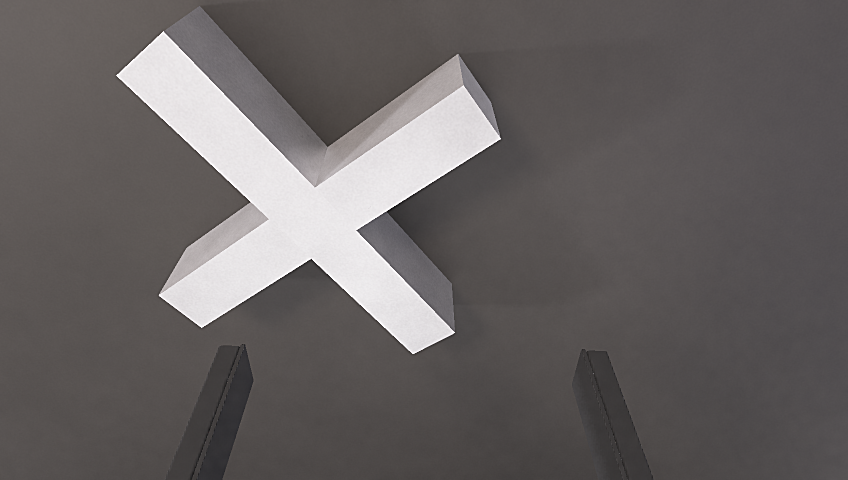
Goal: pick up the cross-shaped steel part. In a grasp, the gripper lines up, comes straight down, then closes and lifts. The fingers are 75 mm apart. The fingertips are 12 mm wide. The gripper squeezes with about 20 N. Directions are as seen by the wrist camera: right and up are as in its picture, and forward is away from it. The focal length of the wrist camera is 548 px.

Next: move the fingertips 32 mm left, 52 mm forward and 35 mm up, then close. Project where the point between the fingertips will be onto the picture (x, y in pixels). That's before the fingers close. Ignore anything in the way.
(317, 220)

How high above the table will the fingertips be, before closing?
21 mm

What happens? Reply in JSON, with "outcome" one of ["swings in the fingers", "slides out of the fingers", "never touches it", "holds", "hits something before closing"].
{"outcome": "holds"}

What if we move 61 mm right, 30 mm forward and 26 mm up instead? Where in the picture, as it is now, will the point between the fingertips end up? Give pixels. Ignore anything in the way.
(629, 247)

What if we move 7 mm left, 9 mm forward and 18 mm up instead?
(387, 283)
